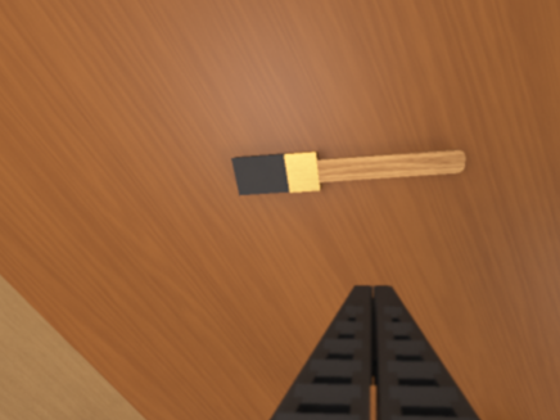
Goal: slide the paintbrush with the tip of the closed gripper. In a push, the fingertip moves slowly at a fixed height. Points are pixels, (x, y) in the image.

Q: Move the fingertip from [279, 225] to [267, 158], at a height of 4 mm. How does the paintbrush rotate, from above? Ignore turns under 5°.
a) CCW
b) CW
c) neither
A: b

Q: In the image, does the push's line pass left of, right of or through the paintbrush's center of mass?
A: Left of it

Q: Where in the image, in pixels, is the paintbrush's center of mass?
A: [333, 169]

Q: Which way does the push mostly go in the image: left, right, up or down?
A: up
